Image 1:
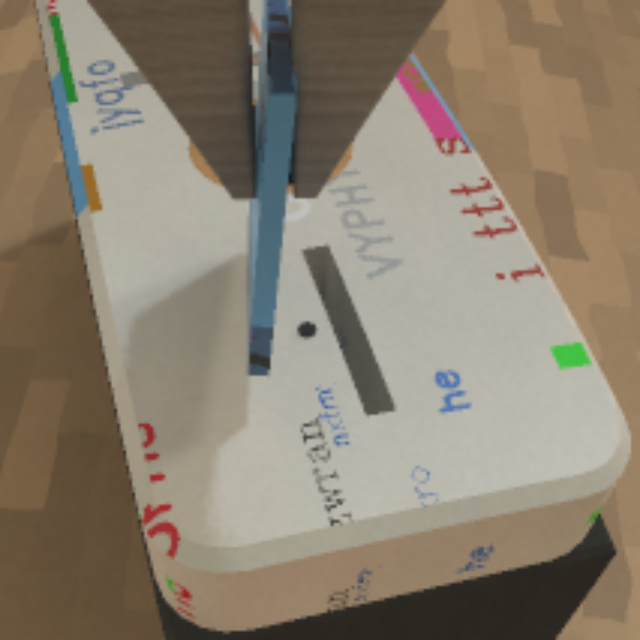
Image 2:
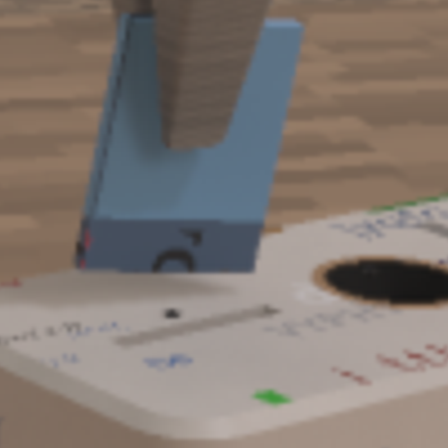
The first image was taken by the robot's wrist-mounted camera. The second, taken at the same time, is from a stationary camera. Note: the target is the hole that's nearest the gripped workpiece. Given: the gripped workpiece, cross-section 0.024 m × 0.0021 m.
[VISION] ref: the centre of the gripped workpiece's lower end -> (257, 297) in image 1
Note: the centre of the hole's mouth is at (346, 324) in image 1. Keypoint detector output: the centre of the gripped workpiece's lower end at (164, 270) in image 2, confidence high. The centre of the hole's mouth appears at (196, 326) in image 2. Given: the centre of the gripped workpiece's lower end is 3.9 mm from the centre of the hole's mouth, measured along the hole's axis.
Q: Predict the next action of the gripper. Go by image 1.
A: Swing the gripped workpiece's top 4° to the left and 6° nearer to the camera, pivoting on its leading end. Roll it 14° anticlockwise, as seen from its top. Shift the gripped workpiece 9.7 mm to the right. Then guide it straight in.
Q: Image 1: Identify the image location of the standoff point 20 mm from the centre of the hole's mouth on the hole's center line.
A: (358, 188)
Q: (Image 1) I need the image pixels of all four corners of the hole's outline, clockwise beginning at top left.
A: (301, 249), (328, 245), (396, 410), (366, 416)
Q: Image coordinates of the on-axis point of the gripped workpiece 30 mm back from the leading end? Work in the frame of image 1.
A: (277, 49)
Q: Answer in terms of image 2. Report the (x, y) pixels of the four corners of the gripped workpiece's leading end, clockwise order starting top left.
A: (72, 265), (245, 268), (253, 274), (80, 272)
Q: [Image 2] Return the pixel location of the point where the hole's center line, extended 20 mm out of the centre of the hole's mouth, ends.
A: (207, 165)
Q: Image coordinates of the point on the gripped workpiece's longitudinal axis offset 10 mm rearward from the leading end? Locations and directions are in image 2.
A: (179, 192)
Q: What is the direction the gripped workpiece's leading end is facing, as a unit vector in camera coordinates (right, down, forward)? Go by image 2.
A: [-0.18, 0.94, 0.29]
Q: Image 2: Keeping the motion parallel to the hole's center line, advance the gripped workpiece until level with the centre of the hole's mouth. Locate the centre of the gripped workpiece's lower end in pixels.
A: (162, 301)
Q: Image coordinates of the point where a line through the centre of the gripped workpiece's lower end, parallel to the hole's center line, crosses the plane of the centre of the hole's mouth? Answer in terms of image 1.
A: (257, 321)
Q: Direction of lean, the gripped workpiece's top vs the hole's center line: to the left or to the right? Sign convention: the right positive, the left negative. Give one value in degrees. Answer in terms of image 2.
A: +7
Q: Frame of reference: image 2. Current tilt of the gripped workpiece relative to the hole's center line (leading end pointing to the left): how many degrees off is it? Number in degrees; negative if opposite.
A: +7
